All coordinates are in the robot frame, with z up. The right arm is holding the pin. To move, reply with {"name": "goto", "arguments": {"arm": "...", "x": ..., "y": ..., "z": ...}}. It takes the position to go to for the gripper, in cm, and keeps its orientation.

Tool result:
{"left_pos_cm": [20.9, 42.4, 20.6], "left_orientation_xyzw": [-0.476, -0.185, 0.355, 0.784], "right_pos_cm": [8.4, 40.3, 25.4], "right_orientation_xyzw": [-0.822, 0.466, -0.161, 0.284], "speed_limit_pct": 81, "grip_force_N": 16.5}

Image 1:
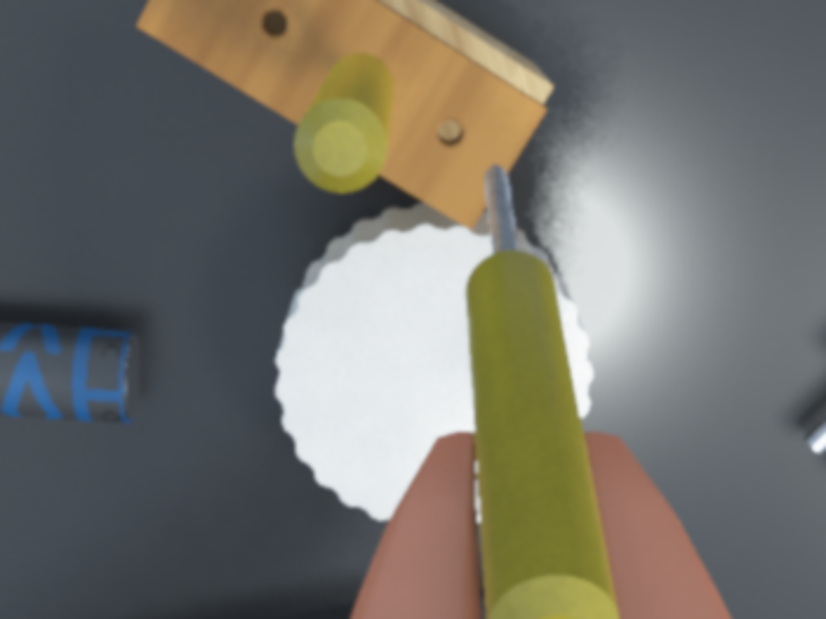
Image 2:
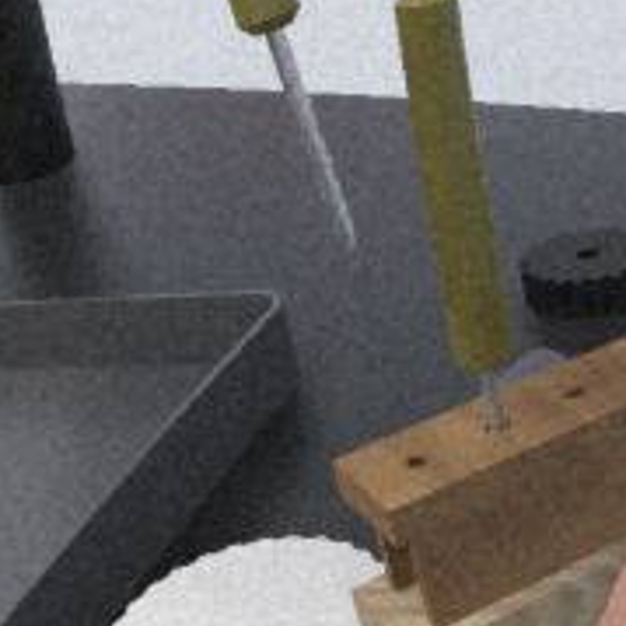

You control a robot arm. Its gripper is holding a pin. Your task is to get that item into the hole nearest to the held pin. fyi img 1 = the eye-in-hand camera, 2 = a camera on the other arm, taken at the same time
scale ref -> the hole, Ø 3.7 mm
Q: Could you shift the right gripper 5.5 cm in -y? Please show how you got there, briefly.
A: Now at [8.4, 40.3, 25.4]
Move by [0.0, -5.5, 0.0]
x: 8.4 + 0.0 = 8.4
y: 40.3 - 5.5 = 34.8
z: 25.4 + 0.0 = 25.4
=> {"name": "goto", "arguments": {"arm": "right", "x": 8.4, "y": 34.8, "z": 25.4}}
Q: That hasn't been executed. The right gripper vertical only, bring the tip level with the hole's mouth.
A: {"name": "goto", "arguments": {"arm": "right", "x": 8.4, "y": 40.3, "z": 21.9}}
